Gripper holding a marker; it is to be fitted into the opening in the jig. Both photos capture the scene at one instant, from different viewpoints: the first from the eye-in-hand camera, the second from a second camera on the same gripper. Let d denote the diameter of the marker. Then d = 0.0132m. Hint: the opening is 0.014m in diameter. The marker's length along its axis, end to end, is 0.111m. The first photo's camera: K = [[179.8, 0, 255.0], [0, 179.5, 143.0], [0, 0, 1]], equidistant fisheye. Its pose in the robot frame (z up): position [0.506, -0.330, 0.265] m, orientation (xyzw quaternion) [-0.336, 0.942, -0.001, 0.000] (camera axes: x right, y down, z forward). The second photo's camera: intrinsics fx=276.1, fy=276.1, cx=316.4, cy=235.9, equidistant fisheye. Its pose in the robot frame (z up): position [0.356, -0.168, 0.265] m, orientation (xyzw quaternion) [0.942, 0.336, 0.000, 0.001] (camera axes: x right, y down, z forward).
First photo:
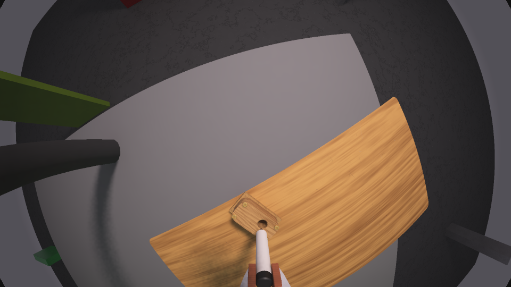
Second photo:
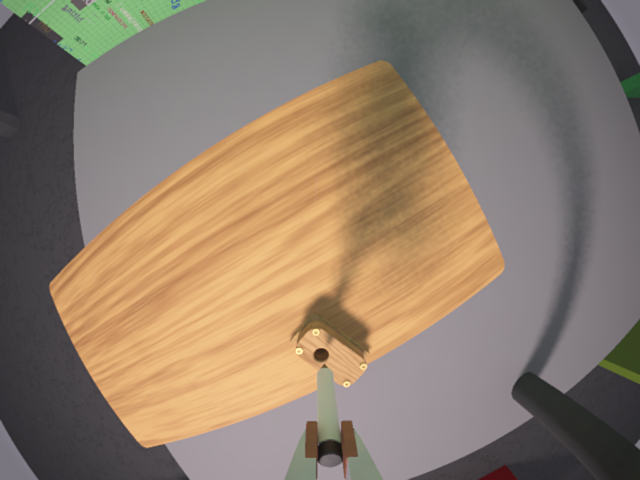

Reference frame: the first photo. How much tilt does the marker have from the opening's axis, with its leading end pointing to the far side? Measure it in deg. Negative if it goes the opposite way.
2
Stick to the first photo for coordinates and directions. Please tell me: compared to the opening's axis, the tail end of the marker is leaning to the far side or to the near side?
near side
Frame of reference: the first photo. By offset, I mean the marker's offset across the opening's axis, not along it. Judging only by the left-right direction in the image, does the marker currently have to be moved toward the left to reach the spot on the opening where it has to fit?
No
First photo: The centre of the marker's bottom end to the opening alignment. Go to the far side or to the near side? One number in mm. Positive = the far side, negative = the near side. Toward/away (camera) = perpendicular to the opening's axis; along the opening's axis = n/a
1.9
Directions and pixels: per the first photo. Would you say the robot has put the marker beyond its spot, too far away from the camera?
No
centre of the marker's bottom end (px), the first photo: (261, 228)
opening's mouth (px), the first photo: (262, 224)
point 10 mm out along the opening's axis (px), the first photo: (262, 227)
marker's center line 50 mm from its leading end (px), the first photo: (262, 247)
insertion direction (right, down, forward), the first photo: [0.00, 0.00, 1.00]
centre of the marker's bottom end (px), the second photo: (324, 364)
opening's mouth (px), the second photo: (321, 355)
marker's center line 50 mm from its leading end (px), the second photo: (326, 397)
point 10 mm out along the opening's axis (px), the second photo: (321, 359)
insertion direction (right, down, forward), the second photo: [0.00, 0.00, 1.00]
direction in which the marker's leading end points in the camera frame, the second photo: [-0.01, -0.04, 1.00]
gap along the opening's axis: 15.4 mm
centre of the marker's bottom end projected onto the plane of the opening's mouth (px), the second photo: (323, 356)
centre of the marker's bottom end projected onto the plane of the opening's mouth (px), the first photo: (260, 223)
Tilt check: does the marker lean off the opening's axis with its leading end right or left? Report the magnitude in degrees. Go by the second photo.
0°
